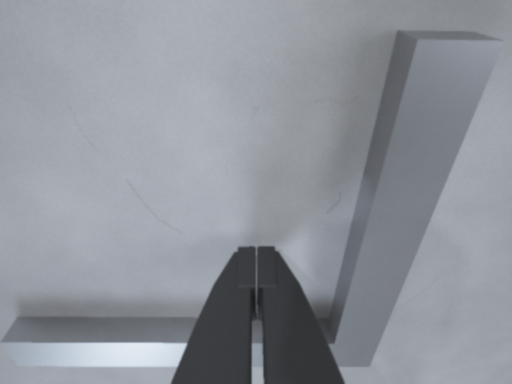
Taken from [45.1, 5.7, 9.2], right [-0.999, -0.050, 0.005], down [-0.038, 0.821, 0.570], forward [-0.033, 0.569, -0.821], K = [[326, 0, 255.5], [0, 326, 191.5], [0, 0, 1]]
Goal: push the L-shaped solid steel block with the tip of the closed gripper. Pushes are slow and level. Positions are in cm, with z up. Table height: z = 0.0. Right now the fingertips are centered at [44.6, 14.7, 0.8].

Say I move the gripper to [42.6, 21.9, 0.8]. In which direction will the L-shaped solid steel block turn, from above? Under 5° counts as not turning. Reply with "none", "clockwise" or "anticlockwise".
none

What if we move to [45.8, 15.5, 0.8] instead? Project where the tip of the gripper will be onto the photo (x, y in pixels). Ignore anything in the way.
[224, 278]

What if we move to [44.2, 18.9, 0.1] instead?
[261, 315]

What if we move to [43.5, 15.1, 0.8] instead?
[286, 272]

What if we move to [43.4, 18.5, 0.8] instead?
[280, 325]
